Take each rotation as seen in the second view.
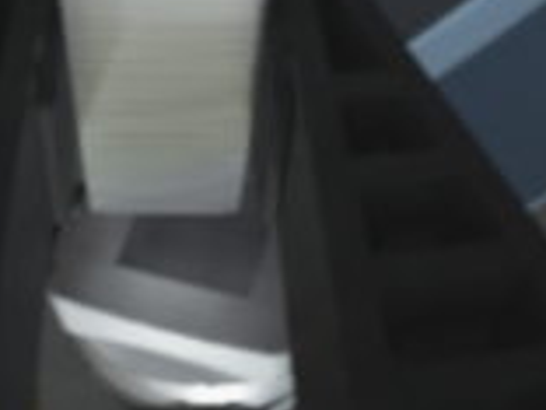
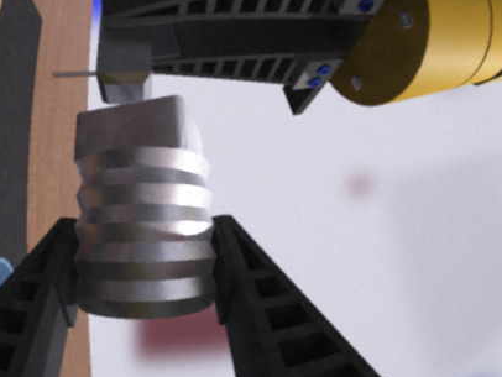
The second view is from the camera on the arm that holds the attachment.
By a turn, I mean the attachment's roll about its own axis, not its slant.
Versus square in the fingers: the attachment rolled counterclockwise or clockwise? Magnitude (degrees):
counterclockwise, 18 degrees
